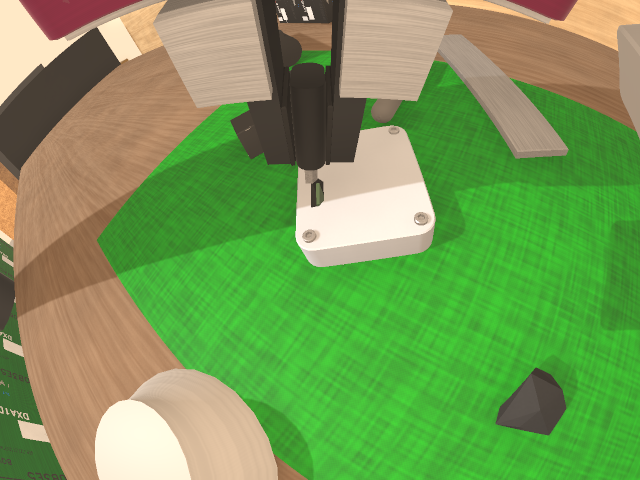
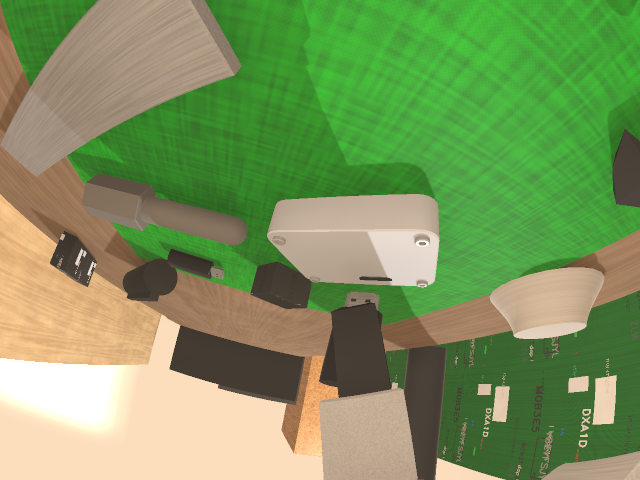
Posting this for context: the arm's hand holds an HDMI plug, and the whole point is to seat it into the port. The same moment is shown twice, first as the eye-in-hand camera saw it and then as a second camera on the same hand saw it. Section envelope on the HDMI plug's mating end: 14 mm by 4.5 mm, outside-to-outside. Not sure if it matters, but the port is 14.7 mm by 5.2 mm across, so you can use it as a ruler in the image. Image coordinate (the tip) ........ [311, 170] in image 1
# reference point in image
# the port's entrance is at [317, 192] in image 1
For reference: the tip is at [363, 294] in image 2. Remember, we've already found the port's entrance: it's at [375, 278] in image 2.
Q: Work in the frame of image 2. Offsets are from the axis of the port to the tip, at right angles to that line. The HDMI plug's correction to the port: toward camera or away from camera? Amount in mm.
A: Toward camera, 1 mm.
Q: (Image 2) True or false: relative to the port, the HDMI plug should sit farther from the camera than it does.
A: False
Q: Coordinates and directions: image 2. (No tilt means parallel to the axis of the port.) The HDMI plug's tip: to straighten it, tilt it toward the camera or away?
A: Toward, by 14°.
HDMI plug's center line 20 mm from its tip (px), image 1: [309, 128]
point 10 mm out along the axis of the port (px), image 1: [310, 174]
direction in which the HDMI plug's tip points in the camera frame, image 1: [0.01, 0.53, 0.85]
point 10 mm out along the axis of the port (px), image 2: [372, 300]
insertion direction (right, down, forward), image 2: [0.17, -0.88, 0.44]
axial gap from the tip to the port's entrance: 8 mm
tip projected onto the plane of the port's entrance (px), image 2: [365, 278]
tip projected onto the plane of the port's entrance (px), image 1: [316, 183]
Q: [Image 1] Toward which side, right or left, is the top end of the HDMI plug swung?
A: right
